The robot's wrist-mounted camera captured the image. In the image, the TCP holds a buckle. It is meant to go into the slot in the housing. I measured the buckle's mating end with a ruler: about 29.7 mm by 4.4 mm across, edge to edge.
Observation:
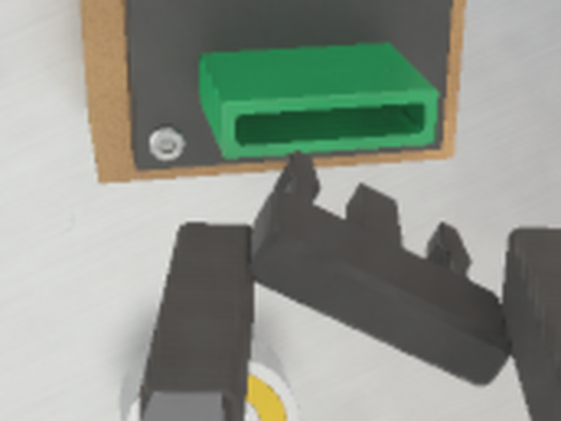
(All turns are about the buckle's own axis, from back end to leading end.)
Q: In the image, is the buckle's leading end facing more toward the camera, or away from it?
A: away
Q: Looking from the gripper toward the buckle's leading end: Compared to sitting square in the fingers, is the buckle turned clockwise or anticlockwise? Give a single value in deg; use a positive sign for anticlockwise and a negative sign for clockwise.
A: -27
